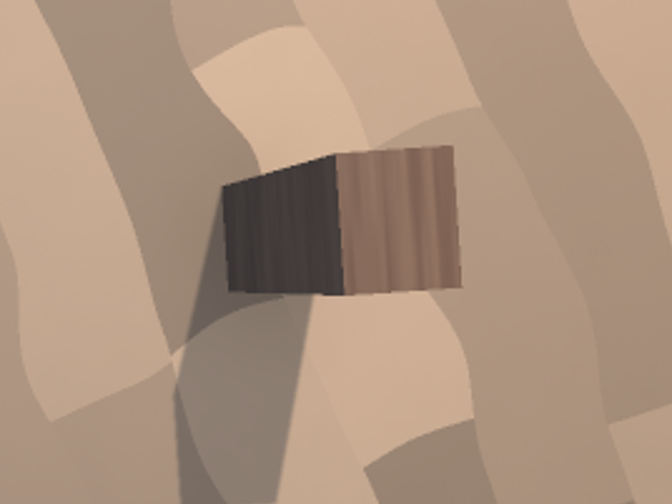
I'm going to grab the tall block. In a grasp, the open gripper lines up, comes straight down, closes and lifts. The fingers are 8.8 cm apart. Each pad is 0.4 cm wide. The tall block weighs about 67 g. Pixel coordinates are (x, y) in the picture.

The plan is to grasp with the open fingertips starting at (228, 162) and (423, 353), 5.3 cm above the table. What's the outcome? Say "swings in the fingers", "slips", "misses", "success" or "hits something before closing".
slips
